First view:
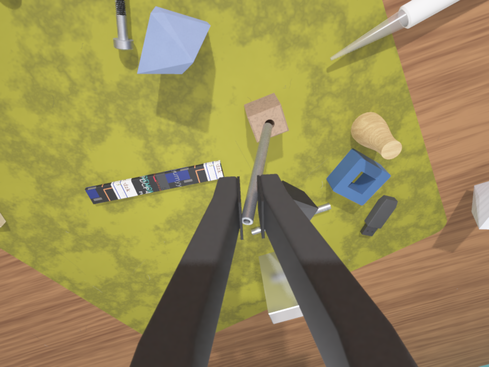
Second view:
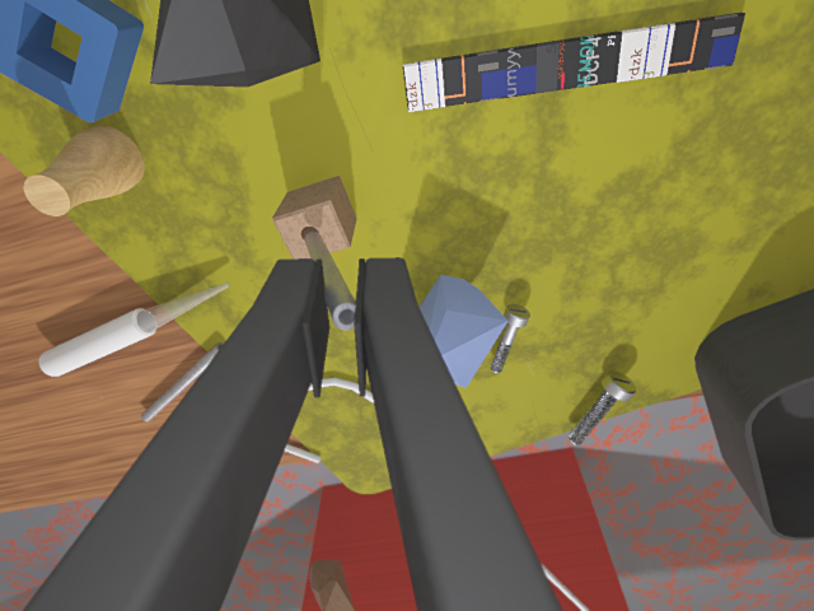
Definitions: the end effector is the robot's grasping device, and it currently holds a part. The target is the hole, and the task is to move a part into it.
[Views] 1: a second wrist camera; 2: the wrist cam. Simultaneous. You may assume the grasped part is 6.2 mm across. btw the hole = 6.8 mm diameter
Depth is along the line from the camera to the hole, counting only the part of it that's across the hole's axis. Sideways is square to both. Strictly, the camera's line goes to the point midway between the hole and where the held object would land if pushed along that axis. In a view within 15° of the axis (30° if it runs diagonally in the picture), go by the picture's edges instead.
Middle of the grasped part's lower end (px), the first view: [267, 126]
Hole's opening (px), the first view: [269, 124]
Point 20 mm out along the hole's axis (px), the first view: [274, 137]
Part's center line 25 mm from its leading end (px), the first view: [261, 152]
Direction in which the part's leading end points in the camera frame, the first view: [0.19, -0.73, 0.66]
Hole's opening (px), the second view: [310, 234]
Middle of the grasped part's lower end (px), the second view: [313, 240]
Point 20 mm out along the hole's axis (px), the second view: [299, 262]
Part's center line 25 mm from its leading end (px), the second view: [321, 257]
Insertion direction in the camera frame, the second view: [0.02, -0.56, 0.82]
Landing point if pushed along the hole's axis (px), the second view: [315, 235]
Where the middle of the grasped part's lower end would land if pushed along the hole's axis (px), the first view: [266, 124]
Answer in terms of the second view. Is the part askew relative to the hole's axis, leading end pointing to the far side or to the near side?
Far side
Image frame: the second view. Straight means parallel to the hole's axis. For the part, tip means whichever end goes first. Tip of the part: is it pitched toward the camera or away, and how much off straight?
Away, 19.6°
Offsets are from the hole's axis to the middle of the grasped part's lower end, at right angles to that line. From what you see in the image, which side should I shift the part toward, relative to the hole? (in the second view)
The left
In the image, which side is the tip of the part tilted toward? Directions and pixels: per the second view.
Left
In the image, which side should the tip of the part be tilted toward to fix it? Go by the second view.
Right
